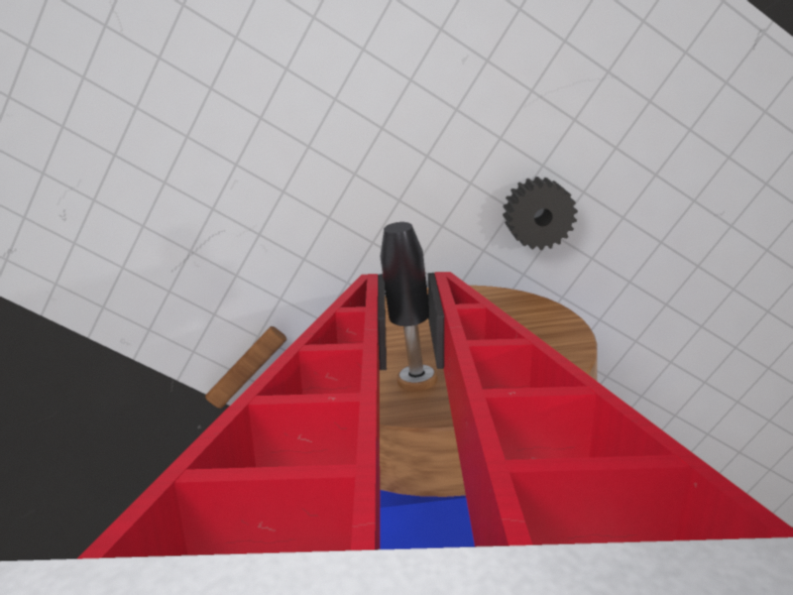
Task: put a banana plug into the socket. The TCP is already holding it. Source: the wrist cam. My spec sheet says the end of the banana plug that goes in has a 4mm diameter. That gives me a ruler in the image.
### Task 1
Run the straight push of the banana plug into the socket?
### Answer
Not yet. Swing the banana plug's rear end 5° away from the camera, pivoting on its tip. Then guide it straight in.

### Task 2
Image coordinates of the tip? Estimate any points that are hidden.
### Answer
(416, 372)

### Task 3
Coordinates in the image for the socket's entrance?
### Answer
(416, 373)

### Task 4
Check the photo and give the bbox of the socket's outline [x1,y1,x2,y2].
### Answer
[408, 368, 425, 377]

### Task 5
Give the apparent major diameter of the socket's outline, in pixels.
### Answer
17 px

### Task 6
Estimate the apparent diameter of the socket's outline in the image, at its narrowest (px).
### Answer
9 px

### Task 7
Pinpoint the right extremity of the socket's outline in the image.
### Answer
(425, 372)

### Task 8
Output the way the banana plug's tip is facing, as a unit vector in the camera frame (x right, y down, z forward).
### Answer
[0.13, 0.88, 0.45]

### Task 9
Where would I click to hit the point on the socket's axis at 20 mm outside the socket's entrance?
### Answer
(409, 307)

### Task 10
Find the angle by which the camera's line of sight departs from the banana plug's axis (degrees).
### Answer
55°

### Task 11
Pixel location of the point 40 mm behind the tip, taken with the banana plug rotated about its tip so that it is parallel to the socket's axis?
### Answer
(400, 233)

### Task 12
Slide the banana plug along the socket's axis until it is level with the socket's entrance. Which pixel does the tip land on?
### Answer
(416, 372)

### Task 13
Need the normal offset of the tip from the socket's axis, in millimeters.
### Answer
0.2 mm
